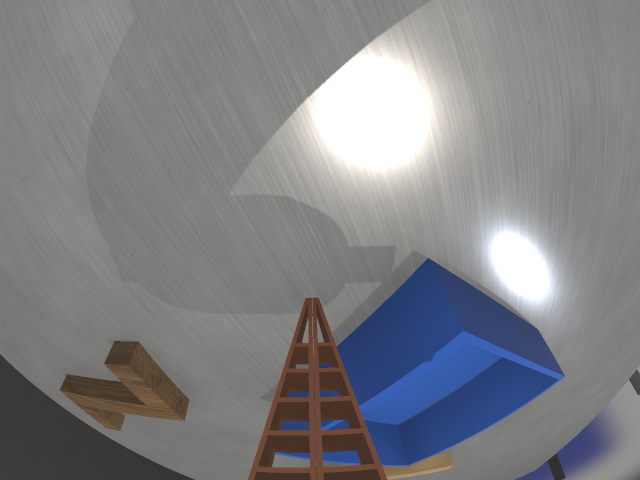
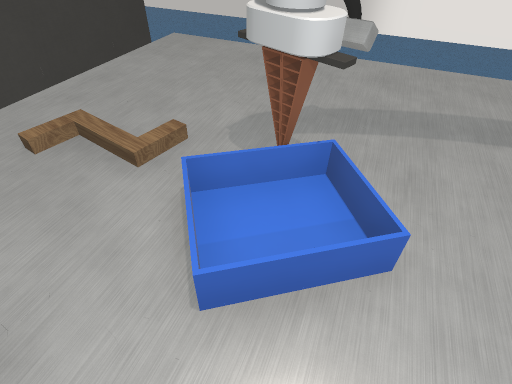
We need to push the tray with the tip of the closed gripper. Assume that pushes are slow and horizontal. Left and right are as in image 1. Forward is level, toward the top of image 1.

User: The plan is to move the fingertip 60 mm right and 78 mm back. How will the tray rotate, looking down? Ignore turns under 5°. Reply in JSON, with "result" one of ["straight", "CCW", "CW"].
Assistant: {"result": "straight"}
